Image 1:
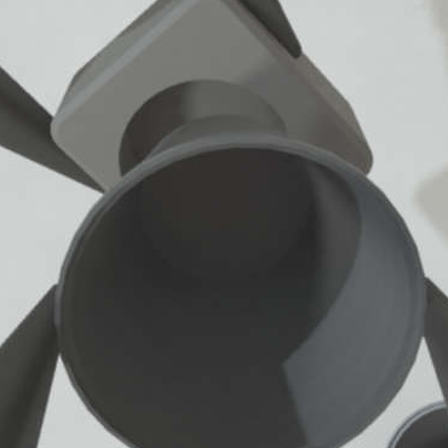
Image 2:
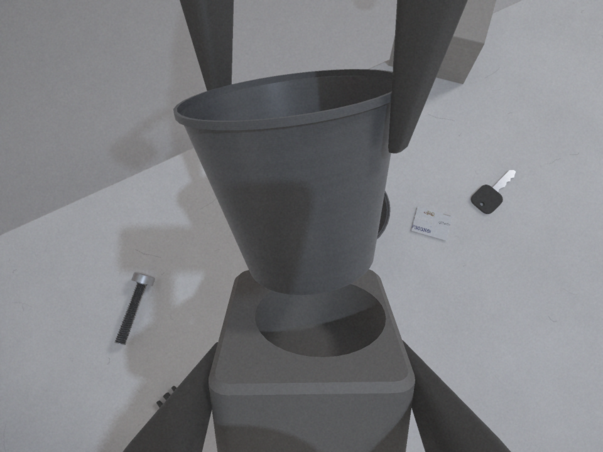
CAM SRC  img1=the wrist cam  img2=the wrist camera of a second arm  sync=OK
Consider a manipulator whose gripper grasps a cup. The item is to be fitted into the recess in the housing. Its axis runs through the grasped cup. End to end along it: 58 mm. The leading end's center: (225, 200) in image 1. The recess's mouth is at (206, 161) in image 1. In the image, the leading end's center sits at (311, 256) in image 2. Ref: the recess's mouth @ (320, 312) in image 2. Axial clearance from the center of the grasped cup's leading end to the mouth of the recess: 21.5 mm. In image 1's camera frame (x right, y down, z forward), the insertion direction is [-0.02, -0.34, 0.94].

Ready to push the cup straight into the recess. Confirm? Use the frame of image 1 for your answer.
Not yet. Swing the cup's back end 2° left and 7° farther from the camera, pivoting on its leading end. Shift the cup 5 mm left. Then slide it straight in.
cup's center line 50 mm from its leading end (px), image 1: (240, 295)
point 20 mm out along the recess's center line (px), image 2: (320, 265)
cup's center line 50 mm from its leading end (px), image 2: (292, 116)
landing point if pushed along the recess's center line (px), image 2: (311, 306)
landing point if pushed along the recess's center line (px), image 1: (223, 163)
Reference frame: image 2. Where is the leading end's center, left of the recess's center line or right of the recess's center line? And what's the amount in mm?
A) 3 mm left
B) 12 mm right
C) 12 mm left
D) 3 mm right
A
